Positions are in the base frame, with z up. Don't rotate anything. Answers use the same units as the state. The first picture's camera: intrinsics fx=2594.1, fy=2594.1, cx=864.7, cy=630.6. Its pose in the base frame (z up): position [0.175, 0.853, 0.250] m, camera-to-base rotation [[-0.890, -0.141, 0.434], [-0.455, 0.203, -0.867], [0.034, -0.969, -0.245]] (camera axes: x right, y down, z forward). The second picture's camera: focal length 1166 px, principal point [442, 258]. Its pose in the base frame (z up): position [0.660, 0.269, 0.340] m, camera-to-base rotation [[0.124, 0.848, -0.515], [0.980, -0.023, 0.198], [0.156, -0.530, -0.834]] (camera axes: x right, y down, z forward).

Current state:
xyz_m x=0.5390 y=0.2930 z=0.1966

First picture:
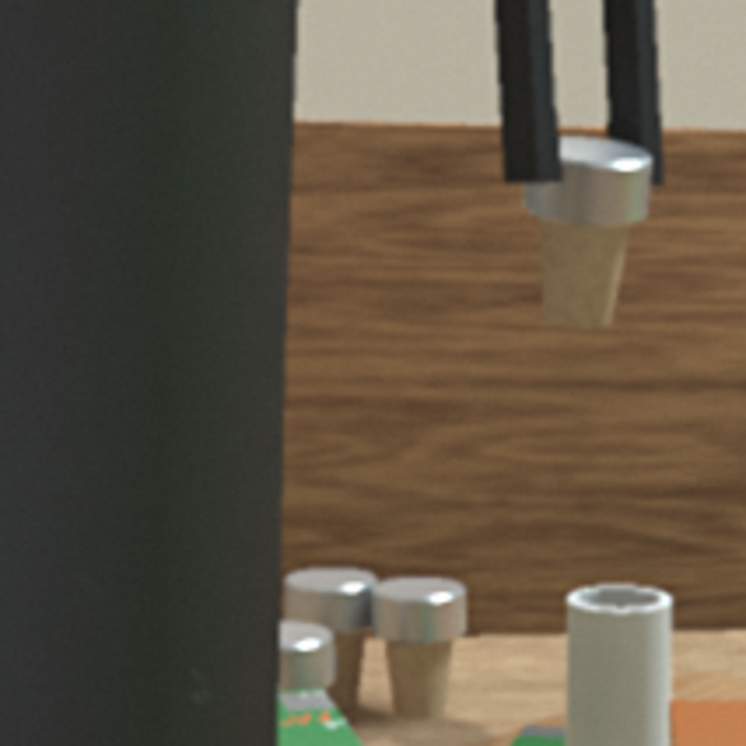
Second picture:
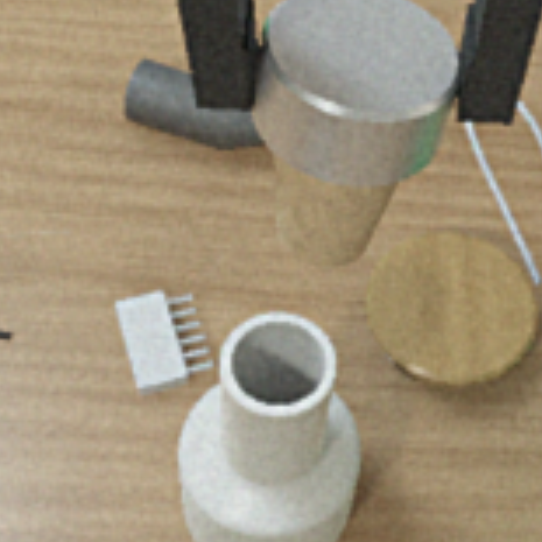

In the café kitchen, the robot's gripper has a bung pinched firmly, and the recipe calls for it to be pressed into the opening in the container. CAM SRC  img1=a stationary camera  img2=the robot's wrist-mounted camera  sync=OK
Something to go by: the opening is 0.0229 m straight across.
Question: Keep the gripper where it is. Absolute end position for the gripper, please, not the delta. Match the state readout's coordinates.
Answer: x=0.5390 y=0.2930 z=0.1966
